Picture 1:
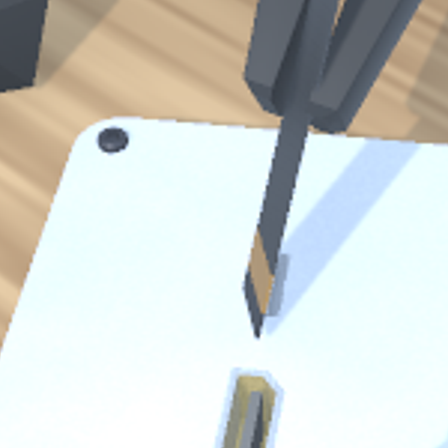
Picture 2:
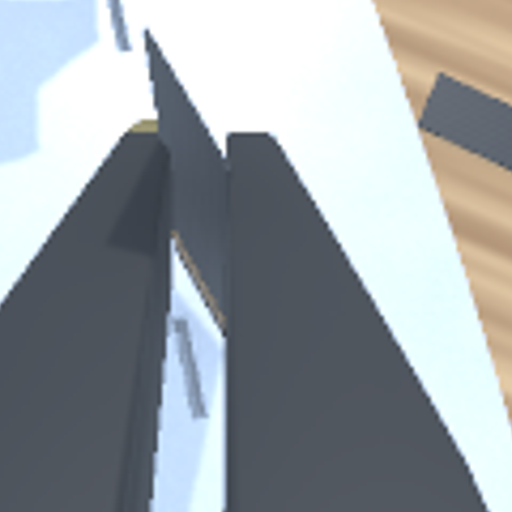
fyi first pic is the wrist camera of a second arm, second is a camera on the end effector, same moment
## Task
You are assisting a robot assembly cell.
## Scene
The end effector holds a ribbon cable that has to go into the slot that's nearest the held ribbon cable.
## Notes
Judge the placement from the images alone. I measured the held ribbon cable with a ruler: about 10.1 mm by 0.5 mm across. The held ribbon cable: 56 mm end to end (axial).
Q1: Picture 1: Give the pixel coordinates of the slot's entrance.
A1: (277, 283)
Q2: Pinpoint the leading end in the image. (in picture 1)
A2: (250, 313)
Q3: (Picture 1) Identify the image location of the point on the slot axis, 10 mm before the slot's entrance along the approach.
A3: (275, 230)
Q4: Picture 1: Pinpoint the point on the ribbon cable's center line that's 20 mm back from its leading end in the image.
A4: (280, 184)
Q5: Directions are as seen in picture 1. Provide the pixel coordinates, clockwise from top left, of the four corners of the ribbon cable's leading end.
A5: (242, 288), (246, 288), (259, 338), (255, 338)
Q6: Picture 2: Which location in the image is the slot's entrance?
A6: (190, 366)
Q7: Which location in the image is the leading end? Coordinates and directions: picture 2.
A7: (201, 293)
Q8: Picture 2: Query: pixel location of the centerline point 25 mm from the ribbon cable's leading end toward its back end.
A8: (196, 232)
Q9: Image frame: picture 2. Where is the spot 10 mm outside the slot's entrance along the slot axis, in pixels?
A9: (202, 326)
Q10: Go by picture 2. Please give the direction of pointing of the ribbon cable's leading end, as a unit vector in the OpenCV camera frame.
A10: [0.08, 0.23, 0.97]
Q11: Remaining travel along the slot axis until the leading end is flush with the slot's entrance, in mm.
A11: 1.9 mm
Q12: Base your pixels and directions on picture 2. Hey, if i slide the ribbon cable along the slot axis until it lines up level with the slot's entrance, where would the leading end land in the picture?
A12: (199, 300)
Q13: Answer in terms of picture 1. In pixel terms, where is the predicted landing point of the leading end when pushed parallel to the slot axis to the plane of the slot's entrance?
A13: (251, 322)
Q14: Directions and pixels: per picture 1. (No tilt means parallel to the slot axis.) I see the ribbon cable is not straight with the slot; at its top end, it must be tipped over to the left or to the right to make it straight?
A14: It must be tipped to the left.
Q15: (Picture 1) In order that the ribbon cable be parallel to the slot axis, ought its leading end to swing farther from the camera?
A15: Yes
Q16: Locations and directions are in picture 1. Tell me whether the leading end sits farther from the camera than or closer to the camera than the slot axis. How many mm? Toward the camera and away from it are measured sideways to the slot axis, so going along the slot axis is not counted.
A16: 6.5 mm closer
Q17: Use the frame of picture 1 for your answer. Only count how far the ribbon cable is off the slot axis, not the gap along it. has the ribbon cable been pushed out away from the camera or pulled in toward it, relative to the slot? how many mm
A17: pulled in toward the camera, 6.5 mm
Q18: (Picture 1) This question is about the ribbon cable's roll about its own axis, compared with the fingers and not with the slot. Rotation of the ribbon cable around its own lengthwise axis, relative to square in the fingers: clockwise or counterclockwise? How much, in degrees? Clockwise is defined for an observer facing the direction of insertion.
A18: 29° counterclockwise
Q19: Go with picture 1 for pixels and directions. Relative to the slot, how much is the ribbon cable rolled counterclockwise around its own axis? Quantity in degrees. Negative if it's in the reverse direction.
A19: 18
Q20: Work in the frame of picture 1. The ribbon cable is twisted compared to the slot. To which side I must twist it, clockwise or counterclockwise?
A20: Clockwise
